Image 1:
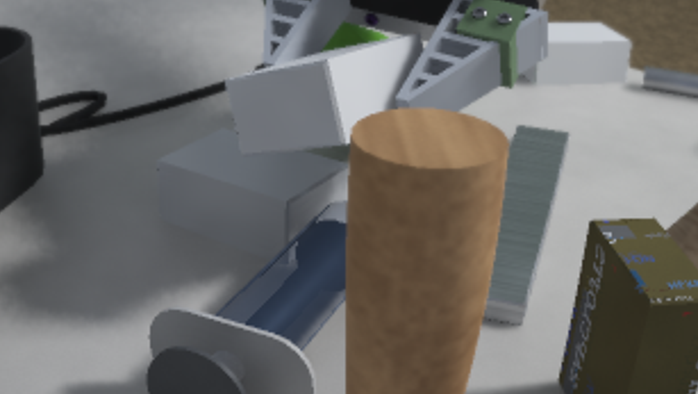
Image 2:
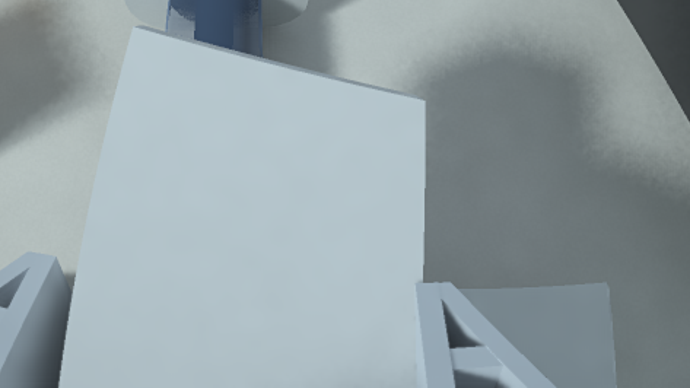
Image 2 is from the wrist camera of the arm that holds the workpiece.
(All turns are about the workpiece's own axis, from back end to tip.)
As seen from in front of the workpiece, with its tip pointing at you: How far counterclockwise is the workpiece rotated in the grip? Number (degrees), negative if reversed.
23

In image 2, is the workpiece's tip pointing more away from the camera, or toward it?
Away

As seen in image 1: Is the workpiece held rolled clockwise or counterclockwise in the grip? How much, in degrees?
23° counterclockwise

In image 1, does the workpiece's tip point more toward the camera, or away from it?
Toward
